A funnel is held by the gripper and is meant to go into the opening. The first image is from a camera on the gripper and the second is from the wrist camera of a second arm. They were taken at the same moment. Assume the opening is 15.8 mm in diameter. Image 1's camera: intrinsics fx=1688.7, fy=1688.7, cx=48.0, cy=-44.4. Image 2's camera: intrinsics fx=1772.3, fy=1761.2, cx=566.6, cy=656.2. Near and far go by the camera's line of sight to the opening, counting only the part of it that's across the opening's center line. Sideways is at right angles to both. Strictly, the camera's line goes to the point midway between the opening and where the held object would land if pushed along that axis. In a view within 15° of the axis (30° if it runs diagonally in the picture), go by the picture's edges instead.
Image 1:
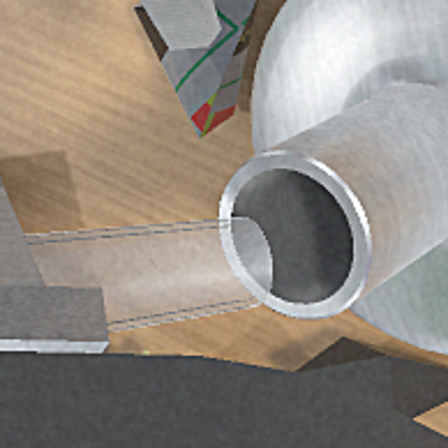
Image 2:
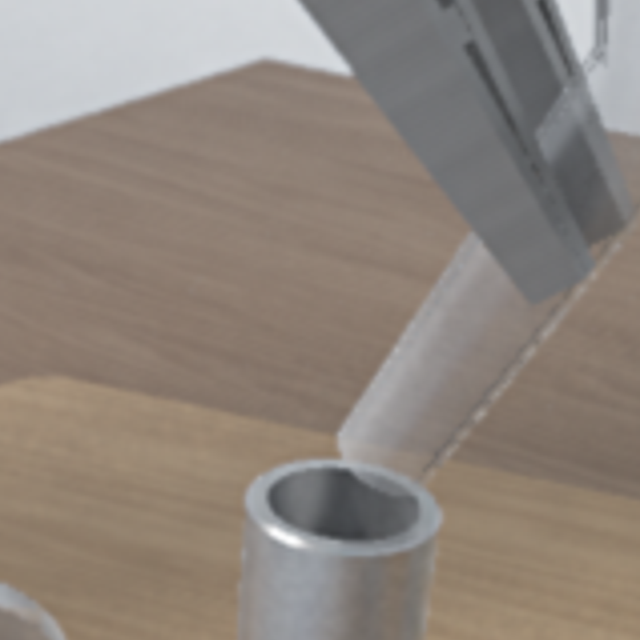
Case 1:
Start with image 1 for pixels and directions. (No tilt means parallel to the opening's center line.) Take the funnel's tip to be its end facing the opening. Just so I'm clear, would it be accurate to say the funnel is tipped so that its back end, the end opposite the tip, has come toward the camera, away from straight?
No

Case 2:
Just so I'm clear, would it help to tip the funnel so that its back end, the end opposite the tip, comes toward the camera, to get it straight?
Yes

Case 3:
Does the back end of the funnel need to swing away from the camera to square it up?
No

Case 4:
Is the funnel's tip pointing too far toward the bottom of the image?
Yes

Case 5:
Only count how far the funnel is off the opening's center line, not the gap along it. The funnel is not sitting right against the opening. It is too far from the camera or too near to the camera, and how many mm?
Too far from the camera, by 4 mm.
